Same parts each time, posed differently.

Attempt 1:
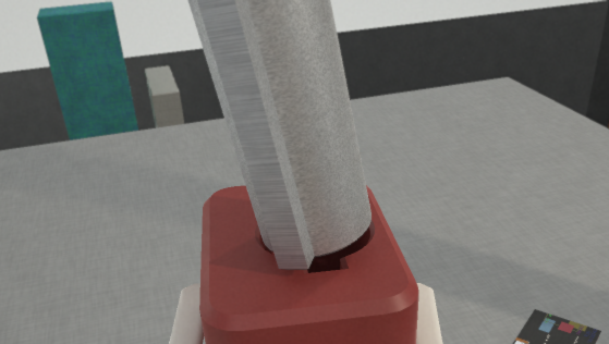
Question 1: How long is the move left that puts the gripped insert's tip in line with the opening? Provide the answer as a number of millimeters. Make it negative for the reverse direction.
0.6
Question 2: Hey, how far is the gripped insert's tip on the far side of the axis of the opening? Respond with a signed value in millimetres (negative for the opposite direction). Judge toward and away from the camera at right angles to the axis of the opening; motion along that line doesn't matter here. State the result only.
-4.3
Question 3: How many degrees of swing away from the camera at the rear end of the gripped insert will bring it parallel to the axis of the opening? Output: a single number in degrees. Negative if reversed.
2
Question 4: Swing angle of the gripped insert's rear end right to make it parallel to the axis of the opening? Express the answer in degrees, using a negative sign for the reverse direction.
10
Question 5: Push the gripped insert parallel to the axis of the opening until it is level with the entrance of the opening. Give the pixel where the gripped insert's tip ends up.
(317, 238)

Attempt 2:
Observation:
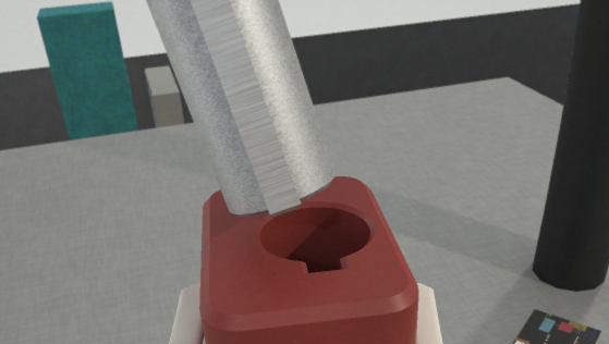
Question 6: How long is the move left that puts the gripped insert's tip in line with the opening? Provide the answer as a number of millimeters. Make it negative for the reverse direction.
-6.5
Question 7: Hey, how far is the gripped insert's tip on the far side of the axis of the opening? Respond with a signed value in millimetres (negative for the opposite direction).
-1.2
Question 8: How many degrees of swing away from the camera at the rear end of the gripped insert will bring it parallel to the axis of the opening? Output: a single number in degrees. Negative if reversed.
-12
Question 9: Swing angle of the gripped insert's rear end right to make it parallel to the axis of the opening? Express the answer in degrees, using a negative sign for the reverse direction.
15
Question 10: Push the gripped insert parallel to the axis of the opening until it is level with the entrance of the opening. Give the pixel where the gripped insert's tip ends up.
(286, 233)

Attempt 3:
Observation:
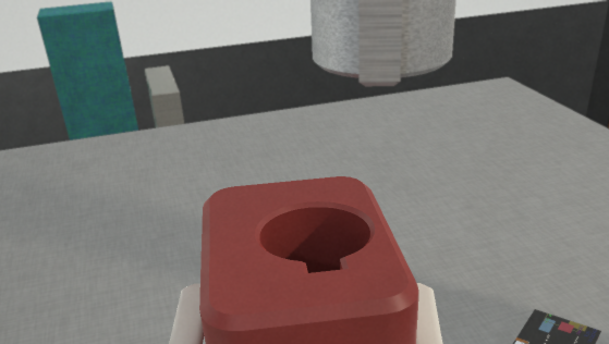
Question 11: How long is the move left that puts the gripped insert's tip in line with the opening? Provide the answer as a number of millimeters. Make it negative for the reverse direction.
13.8
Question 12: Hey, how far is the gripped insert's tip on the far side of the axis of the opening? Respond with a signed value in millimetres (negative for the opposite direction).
-10.9
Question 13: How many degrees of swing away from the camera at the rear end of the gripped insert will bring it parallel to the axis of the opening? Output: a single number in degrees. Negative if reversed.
0
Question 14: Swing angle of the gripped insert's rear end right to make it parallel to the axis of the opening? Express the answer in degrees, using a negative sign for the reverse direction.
0
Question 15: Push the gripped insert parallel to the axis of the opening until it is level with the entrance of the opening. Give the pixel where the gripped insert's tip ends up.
(378, 253)
